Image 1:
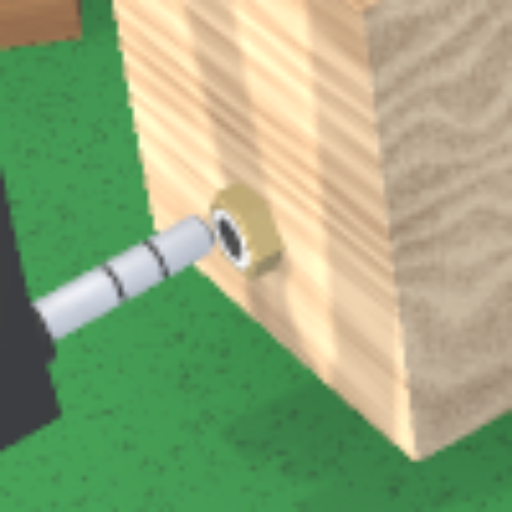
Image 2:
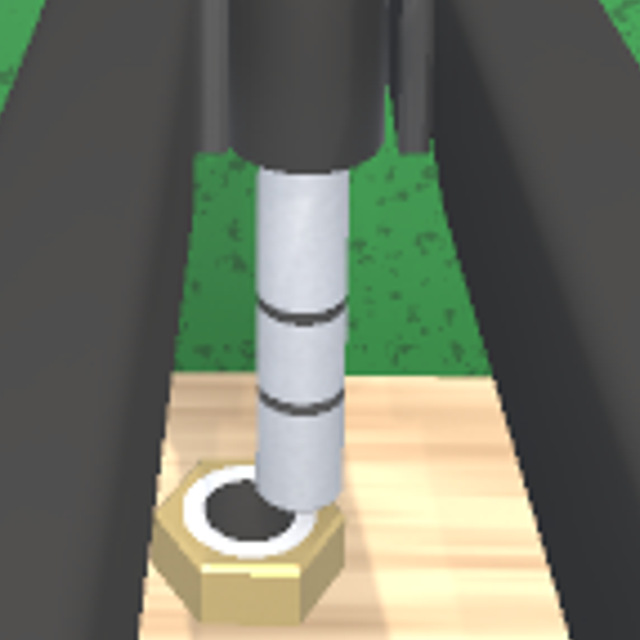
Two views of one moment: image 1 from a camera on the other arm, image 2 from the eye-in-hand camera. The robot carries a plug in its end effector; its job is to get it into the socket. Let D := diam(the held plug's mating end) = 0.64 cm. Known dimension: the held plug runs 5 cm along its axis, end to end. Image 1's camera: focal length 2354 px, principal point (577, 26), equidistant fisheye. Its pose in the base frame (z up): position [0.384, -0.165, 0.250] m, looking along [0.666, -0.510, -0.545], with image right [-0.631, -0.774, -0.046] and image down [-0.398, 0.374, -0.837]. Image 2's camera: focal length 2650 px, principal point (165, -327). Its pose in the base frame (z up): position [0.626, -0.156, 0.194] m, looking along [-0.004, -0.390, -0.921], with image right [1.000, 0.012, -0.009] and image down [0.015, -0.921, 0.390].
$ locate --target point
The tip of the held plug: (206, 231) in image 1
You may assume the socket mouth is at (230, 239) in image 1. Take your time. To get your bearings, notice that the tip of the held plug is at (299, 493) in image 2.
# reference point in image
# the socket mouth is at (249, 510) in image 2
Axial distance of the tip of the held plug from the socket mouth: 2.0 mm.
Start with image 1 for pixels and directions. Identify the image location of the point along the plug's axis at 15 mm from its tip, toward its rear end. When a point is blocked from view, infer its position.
(122, 278)

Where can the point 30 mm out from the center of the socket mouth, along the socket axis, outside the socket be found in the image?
(56, 324)

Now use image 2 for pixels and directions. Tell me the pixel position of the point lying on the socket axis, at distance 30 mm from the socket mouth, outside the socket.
(260, 166)

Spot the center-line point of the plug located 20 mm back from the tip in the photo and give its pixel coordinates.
(302, 258)

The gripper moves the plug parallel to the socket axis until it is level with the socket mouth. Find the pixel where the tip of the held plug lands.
(298, 515)

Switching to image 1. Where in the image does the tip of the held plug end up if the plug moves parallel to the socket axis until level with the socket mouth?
(217, 225)

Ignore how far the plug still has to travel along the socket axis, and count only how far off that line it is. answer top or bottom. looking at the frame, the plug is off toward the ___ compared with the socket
top

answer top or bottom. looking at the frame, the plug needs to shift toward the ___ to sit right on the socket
bottom

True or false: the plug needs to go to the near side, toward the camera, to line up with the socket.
True

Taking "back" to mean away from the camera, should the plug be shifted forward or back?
forward
